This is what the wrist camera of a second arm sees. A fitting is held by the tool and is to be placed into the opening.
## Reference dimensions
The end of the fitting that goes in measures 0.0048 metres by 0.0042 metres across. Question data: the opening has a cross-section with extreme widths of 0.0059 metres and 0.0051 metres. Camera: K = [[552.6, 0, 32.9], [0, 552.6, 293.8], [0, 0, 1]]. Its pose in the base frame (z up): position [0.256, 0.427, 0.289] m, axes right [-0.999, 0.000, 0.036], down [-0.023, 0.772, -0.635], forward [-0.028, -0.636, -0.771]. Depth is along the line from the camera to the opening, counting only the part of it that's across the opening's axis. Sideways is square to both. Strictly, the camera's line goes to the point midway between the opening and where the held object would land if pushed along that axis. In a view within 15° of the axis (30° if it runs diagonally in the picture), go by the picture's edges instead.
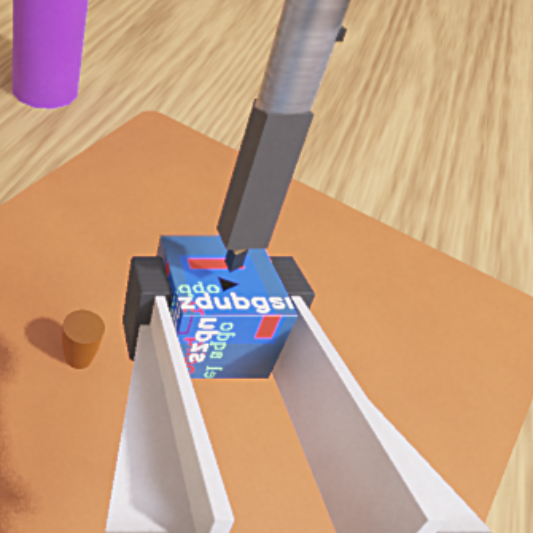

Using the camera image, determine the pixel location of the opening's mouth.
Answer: (226, 284)
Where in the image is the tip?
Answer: (232, 267)
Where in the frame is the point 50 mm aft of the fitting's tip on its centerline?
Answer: (295, 70)
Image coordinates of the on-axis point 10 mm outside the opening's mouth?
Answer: (236, 254)
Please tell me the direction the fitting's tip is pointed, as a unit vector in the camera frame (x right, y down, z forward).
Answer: [-0.01, 0.74, 0.67]
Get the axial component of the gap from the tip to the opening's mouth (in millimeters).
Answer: 5.7 mm
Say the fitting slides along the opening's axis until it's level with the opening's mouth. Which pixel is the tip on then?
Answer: (226, 283)
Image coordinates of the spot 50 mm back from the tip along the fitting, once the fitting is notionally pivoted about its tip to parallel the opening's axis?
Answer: (295, 72)
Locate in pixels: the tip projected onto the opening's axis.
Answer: (232, 267)
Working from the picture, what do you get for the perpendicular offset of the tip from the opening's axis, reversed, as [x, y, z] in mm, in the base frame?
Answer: [0.0, 0.1, 0.0]
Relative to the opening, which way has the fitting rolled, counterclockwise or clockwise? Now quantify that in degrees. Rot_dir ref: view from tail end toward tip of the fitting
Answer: Hard to tell from this view: somewhere between 4.0° clockwise and 29.0° counterclockwise. I'd look again from closer, or from another side.
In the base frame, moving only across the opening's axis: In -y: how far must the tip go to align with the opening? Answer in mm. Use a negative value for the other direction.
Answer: -0.1
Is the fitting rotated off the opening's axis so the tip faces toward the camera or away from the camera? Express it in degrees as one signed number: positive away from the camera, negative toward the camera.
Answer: -1.0
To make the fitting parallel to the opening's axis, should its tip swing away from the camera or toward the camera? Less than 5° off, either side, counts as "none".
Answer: none
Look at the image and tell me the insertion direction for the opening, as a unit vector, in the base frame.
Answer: [-0.04, 0.13, -0.99]
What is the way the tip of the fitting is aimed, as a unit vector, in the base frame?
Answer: [-0.03, 0.14, -0.99]
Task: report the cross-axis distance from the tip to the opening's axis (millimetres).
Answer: 0.1 mm
